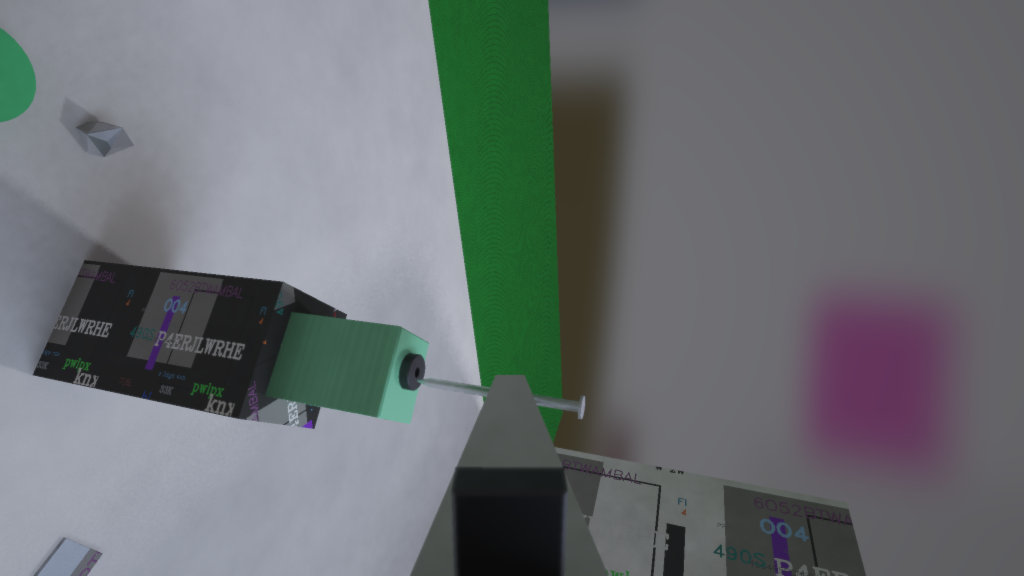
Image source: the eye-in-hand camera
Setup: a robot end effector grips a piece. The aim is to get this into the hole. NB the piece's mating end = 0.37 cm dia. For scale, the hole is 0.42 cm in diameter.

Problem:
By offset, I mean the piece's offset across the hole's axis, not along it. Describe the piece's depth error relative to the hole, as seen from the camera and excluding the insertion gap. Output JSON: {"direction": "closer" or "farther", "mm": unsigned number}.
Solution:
{"direction": "closer", "mm": 5.2}
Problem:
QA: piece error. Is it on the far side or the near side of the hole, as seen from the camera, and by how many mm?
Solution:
Near side, 5.2 mm
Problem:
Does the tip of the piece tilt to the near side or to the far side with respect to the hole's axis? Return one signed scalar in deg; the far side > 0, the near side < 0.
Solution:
0
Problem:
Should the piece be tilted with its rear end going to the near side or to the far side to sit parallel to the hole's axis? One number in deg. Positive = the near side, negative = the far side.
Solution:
0
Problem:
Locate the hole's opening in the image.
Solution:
(417, 372)
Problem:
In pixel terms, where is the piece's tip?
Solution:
(417, 380)
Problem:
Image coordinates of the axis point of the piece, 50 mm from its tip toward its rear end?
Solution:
(540, 400)
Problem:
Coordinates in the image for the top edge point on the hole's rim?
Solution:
(418, 367)
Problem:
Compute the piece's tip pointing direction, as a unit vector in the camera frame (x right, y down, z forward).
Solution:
[-0.95, -0.09, 0.30]
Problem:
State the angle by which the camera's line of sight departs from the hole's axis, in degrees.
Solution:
64°
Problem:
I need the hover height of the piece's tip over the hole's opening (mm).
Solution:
3.3 mm
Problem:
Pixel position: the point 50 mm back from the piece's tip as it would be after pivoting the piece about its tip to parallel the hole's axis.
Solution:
(540, 400)
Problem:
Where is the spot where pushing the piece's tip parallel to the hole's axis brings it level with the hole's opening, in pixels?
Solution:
(409, 379)
